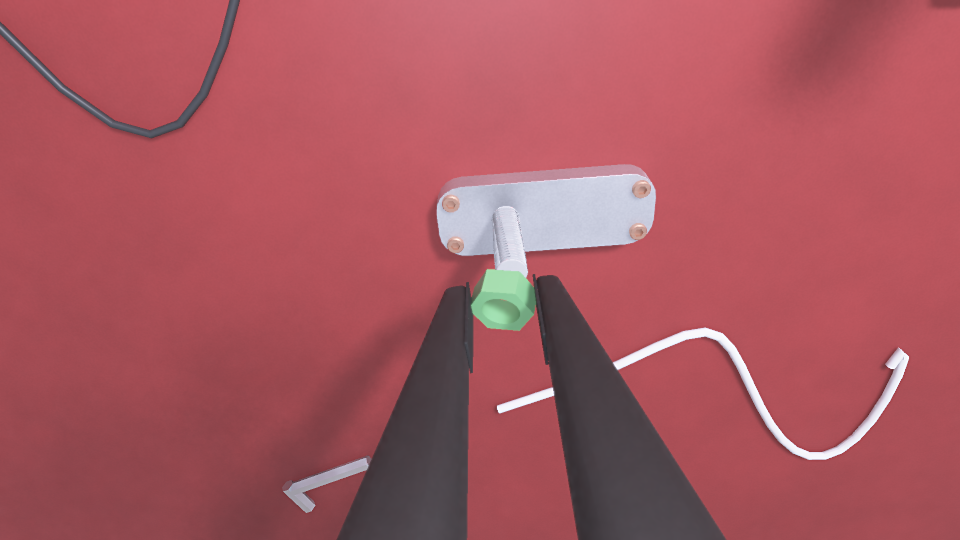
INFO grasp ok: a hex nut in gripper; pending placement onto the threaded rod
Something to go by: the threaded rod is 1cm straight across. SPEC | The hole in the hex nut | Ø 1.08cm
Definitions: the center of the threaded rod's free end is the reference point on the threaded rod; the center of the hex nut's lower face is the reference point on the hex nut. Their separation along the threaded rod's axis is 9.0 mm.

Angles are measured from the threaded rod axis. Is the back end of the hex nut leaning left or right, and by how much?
Left, 14°
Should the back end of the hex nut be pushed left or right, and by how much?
Right, 14°
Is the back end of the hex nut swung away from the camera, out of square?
Yes
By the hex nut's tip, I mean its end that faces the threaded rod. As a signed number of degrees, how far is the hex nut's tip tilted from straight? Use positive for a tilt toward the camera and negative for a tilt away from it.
+14°
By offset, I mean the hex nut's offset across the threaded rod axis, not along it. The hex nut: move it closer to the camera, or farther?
Farther
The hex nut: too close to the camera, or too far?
Too close
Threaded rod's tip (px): (511, 273)
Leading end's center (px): (505, 288)
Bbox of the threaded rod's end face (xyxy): [495, 259, 527, 286]
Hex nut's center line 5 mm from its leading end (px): (503, 302)
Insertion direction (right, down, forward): [-0.01, -0.54, 0.84]
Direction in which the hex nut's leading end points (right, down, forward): [0.20, -0.72, 0.66]
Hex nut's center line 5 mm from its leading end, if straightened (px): (506, 298)
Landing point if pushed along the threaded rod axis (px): (504, 271)
